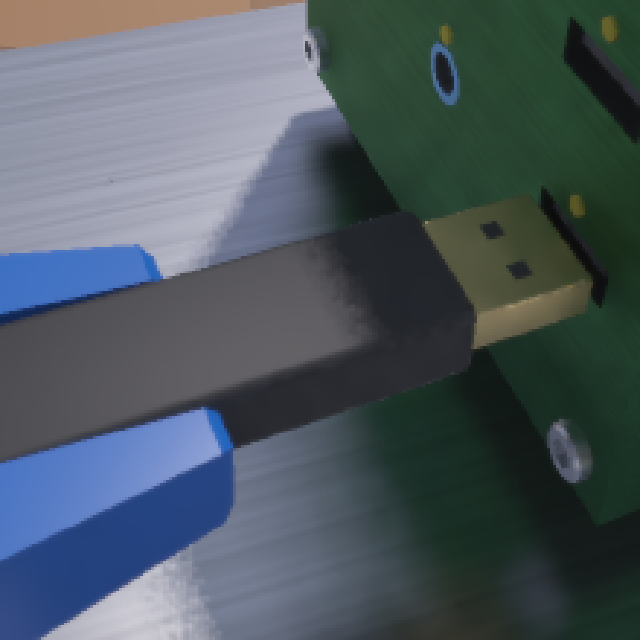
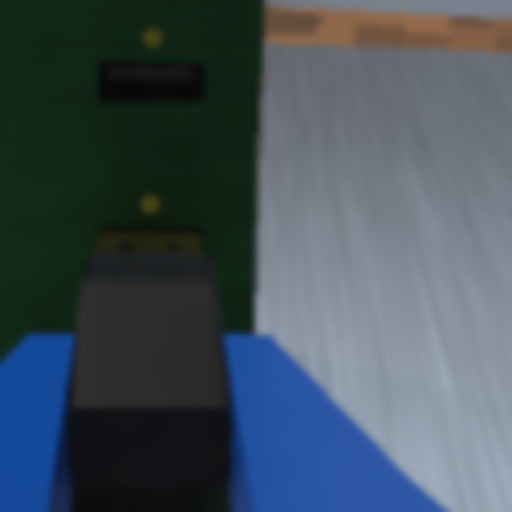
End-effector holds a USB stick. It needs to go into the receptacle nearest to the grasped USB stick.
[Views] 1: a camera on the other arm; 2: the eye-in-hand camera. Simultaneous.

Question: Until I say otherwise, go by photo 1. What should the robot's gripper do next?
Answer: It's lined up and straight, so slide it straight in.

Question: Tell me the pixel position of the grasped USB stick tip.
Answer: [557, 250]

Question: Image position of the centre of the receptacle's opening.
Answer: [571, 246]

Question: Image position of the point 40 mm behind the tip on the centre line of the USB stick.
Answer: [127, 384]

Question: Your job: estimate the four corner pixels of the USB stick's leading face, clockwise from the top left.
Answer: [529, 190], [594, 278], [587, 312], [524, 224]

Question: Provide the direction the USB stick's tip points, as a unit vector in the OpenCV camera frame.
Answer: [0.90, -0.21, 0.39]

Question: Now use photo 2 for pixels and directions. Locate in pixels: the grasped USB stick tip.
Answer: [149, 250]

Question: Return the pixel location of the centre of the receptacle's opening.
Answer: [149, 246]

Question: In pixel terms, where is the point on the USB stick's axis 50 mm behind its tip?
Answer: [149, 430]

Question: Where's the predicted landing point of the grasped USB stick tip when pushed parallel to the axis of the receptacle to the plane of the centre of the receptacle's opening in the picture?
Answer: [149, 246]

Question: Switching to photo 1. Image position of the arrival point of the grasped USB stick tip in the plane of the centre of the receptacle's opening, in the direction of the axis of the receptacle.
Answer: [570, 246]
